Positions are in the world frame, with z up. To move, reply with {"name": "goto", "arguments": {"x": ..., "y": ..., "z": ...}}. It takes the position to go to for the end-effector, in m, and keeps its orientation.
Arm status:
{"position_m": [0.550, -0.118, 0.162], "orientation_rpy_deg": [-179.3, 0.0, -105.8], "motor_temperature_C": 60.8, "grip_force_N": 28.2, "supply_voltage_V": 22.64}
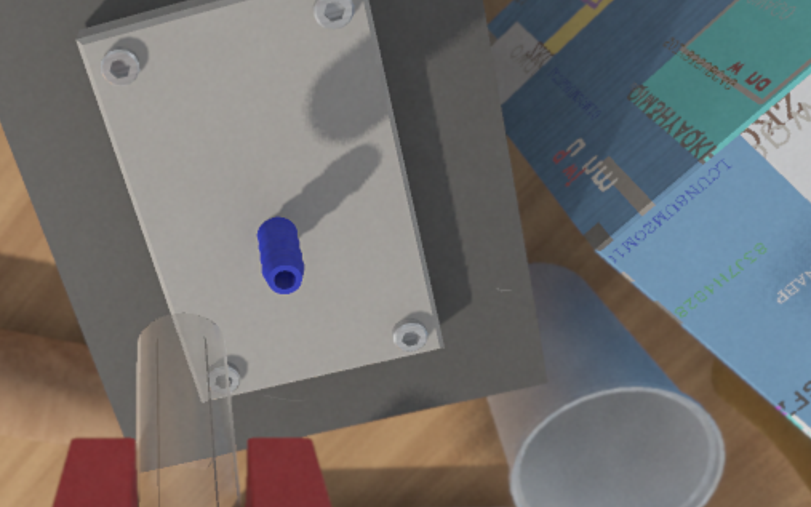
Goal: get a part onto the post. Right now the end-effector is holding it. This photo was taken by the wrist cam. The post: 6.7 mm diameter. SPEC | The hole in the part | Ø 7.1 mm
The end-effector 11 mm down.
{"name": "goto", "arguments": {"x": 0.550, "y": -0.118, "z": 0.151}}

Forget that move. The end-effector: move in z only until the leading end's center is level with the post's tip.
{"name": "goto", "arguments": {"x": 0.550, "y": -0.118, "z": 0.150}}
